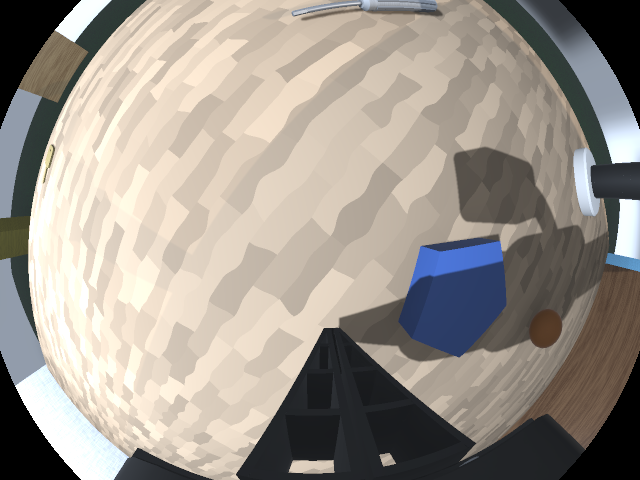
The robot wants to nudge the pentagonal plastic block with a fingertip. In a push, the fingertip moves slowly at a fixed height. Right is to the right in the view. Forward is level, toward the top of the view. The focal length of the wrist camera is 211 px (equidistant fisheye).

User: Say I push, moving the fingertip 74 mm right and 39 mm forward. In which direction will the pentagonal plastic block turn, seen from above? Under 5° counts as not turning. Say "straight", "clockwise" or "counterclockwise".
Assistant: clockwise

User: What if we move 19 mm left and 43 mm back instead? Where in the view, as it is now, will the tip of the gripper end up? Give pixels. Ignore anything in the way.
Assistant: (298, 394)
